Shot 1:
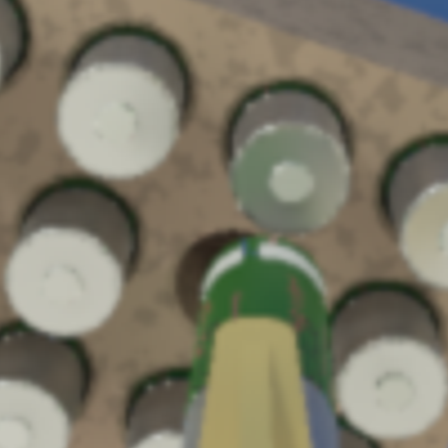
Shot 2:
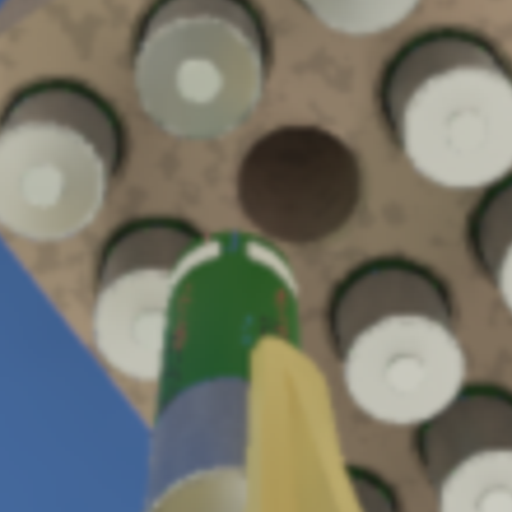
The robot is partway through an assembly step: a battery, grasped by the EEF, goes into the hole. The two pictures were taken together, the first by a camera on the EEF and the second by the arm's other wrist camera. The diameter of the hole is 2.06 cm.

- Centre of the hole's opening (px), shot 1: (232, 287)
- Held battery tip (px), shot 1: (264, 291)
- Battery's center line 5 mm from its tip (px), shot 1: (263, 304)
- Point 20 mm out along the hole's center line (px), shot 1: (230, 336)
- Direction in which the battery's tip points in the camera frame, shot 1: [0.02, -0.30, 0.95]
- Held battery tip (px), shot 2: (231, 288)
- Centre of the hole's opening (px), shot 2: (299, 187)
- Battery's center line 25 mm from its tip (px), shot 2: (231, 367)
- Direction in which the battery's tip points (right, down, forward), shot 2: [0.00, -0.34, 0.94]
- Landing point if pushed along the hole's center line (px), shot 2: (232, 221)
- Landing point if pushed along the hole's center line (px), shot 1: (263, 226)
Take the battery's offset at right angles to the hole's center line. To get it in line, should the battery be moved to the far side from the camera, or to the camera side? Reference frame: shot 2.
To the camera side, 5 mm.
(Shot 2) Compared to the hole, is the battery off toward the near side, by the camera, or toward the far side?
Toward the far side, 5 mm.
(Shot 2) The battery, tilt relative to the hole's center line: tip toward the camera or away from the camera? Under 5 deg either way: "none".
none
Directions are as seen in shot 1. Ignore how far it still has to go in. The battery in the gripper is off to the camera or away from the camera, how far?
To the camera, 11 mm.
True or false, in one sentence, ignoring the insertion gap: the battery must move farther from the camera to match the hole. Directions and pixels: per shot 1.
True, it must move farther from the camera.
